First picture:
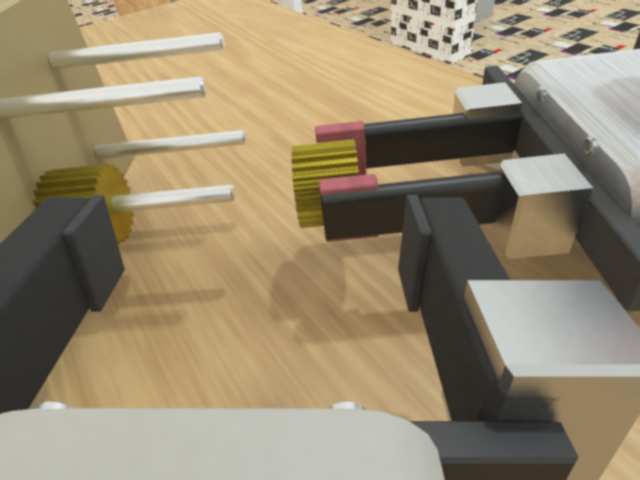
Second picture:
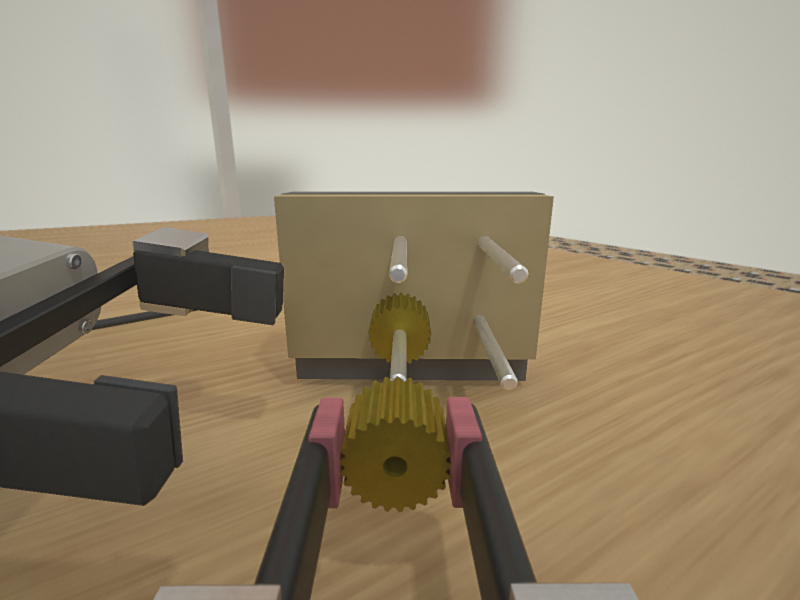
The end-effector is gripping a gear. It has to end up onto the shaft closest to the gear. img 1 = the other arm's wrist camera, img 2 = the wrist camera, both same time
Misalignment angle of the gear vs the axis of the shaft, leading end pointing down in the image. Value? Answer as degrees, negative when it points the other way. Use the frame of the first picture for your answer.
0
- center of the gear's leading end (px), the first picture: (297, 187)
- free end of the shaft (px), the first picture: (234, 193)
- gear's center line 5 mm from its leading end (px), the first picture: (311, 185)
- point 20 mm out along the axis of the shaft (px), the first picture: (292, 187)
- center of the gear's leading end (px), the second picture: (396, 419)
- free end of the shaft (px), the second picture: (398, 382)
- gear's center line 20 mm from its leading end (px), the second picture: (395, 465)
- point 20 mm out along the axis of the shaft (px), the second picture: (396, 415)
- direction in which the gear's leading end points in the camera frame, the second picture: [0.02, -0.30, 0.95]
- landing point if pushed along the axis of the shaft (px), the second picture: (397, 382)
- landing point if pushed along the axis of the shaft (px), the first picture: (234, 193)
